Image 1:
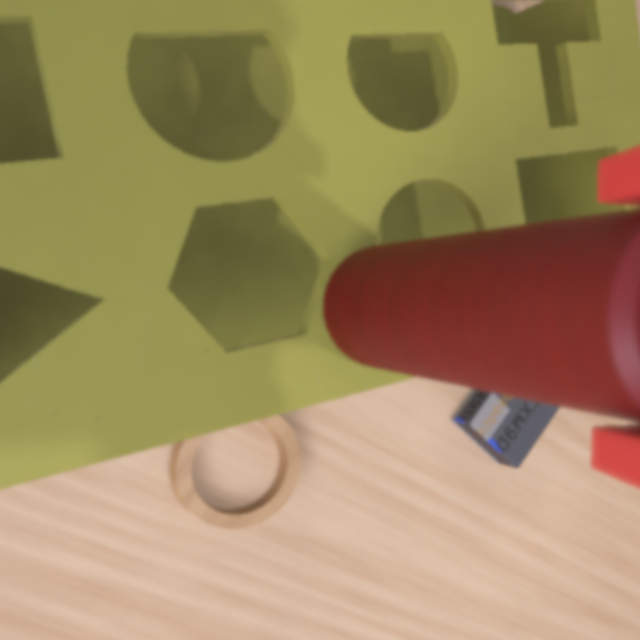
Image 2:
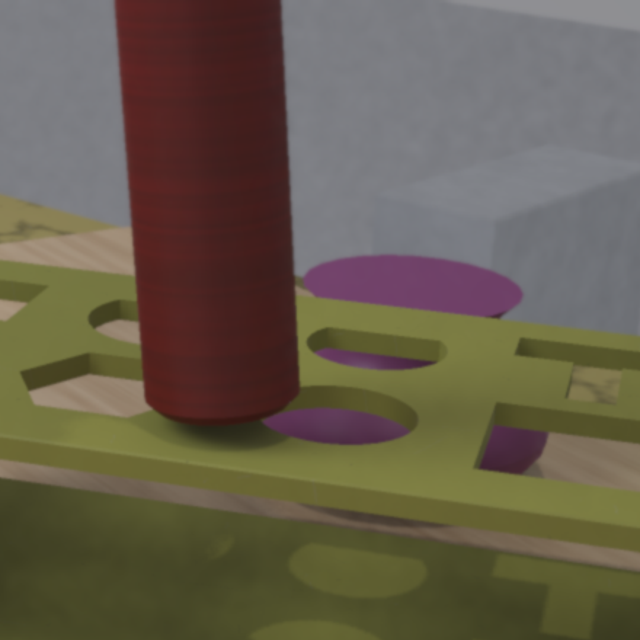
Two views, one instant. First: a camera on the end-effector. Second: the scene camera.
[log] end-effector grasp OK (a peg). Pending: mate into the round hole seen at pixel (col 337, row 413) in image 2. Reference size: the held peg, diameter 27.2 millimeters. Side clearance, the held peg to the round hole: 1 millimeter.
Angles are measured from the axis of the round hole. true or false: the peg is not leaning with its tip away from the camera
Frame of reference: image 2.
true
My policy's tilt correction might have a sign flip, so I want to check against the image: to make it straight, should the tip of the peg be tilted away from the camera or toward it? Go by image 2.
The tip should be tilted away from the camera.
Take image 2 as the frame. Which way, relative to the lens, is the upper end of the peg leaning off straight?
Away from the lens
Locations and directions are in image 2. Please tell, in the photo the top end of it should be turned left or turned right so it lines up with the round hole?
right
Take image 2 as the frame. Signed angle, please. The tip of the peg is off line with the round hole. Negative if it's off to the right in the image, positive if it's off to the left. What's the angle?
-5.9°
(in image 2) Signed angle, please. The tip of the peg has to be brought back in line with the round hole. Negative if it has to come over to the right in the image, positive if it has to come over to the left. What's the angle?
5.9°
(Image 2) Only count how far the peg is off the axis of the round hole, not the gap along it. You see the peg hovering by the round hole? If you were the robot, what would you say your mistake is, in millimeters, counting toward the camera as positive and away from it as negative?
+8.0 mm
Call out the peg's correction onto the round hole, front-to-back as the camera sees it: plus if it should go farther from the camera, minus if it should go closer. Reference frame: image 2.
+8.0 mm
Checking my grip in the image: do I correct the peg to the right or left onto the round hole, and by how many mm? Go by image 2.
Right, 20.2 mm
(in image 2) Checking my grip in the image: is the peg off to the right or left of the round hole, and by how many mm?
Left, 20.2 mm
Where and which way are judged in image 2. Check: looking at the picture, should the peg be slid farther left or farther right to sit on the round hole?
Farther right
